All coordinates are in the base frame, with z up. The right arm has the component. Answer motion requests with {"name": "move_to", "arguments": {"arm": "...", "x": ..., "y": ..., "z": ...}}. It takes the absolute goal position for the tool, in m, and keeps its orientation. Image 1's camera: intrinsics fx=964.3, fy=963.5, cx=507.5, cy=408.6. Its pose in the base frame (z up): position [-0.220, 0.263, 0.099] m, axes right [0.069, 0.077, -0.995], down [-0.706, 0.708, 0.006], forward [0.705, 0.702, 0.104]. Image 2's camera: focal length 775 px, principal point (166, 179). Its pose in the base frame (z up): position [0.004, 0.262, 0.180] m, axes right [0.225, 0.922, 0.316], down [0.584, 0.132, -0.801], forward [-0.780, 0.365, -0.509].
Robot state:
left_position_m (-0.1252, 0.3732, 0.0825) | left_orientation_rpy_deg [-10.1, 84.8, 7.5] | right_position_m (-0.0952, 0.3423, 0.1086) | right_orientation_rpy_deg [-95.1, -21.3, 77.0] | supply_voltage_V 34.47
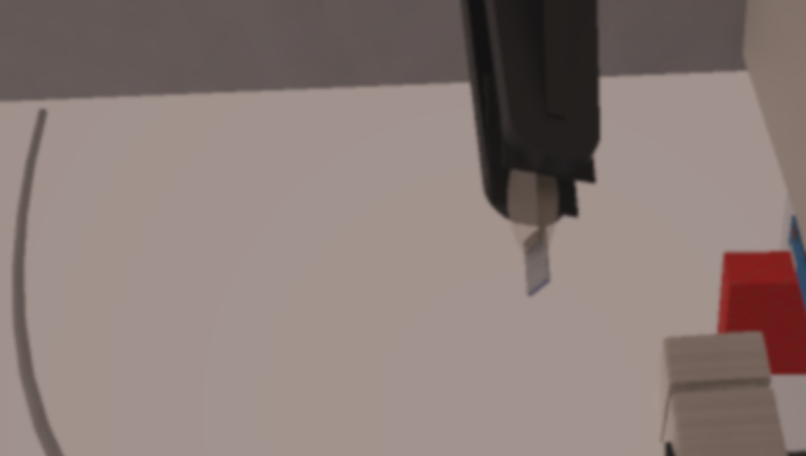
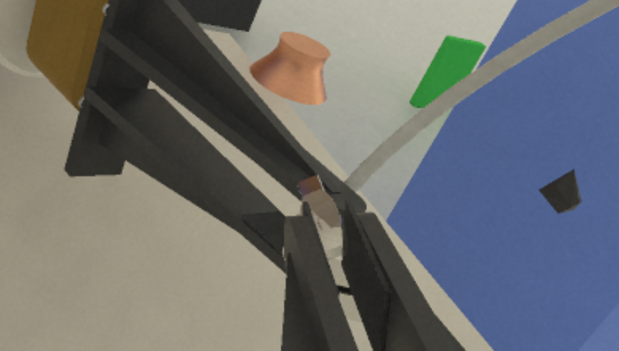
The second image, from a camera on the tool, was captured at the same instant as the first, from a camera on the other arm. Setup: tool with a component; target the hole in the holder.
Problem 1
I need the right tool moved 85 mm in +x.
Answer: {"name": "move_to", "arguments": {"arm": "right", "x": -0.0102, "y": 0.3423, "z": 0.1086}}

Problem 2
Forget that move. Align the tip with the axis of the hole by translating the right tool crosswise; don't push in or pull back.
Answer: {"name": "move_to", "arguments": {"arm": "right", "x": -0.0881, "y": 0.3610, "z": 0.0842}}
